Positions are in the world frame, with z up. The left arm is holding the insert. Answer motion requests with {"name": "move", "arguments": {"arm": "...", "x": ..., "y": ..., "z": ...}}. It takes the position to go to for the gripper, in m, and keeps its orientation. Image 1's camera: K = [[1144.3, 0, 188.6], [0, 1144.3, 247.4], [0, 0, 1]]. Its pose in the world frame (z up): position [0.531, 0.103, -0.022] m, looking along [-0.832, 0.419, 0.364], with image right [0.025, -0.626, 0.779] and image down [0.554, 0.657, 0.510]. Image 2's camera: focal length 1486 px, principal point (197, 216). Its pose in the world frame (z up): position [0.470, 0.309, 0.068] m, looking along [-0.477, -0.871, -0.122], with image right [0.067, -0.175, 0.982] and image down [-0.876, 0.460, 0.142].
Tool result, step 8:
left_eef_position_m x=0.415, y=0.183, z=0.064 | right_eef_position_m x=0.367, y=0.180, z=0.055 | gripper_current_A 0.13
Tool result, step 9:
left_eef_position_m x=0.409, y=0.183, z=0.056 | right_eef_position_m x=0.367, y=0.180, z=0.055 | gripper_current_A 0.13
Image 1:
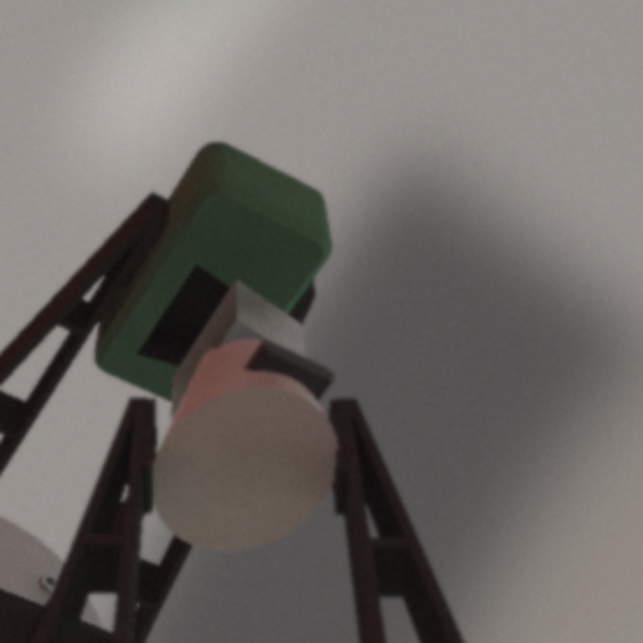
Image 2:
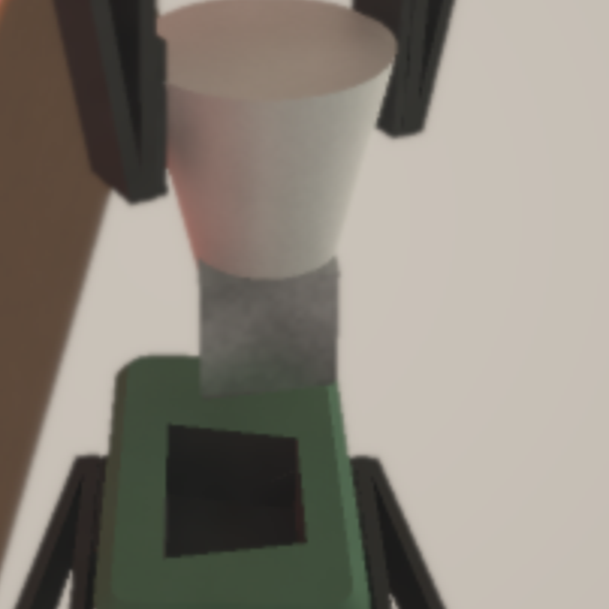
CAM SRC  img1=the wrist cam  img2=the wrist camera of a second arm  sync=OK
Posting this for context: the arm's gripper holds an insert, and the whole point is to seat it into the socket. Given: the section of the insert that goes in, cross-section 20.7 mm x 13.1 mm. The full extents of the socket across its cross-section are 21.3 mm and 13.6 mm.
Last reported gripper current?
0.13 A
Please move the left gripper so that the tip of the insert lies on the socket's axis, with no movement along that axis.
{"name": "move", "arguments": {"arm": "left", "x": 0.409, "y": 0.191, "z": 0.054}}
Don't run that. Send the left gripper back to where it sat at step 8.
{"name": "move", "arguments": {"arm": "left", "x": 0.415, "y": 0.183, "z": 0.064}}
